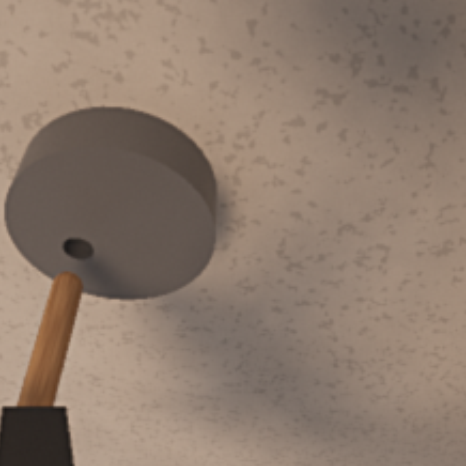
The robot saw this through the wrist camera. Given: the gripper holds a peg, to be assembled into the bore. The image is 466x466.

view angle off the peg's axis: 52°
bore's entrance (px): (78, 248)
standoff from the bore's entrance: 10.0 mm
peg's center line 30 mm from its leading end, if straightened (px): (43, 373)

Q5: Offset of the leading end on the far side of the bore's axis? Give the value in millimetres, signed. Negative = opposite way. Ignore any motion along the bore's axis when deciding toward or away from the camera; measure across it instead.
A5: -0.3
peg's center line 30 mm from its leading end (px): (43, 373)
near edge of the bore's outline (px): (80, 238)
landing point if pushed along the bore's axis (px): (77, 248)

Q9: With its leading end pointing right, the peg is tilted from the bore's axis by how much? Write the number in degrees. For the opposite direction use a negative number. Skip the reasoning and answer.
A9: 0
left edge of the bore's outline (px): (62, 244)
